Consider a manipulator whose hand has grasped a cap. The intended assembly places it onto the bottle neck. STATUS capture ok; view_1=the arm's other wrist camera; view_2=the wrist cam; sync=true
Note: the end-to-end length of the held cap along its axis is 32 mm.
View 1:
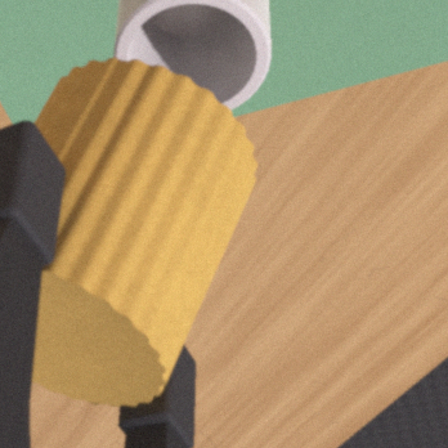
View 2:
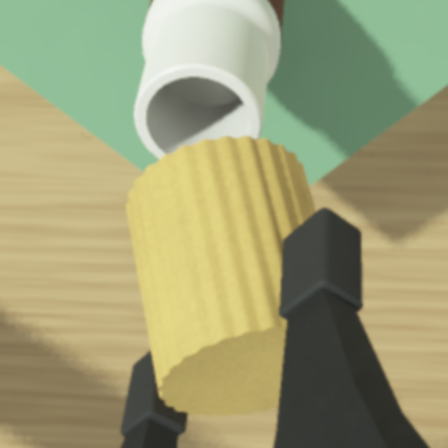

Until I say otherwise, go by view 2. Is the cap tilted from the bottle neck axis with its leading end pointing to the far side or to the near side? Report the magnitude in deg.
12° to the near side
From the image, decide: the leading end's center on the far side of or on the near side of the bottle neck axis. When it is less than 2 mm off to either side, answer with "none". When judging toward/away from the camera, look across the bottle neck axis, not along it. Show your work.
View 2: leading end at (216, 197), bottle neck at (197, 123)
View 1: leading end at (151, 143), bottle neck at (191, 59)
Let g be the gap along the axis, d the offset away from view 2's camera, and s the offset to the right in view 2
s ≈ 4.8 mm
In view 2 it looks 10.6 mm out along the axis: 0.59 g + 0.81 d - 0.02 s = 10.6
In view 1 it looks 10.5 mm out along the axis: 0.6 g - 0.47 d + 0.65 s = 10.5
Solving: g = 14.4 mm, d = 2.7 mm
Answer: Far side
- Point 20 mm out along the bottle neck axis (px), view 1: (188, 158)
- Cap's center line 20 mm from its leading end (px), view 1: (90, 261)
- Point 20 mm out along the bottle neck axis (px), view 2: (184, 202)
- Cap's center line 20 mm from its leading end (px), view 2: (241, 305)
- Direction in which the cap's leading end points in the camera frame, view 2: [-0.18, -0.89, 0.41]
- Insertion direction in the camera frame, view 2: [0.10, -0.78, 0.61]
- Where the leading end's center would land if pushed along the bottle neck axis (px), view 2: (224, 140)
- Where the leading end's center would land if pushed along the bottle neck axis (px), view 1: (155, 73)
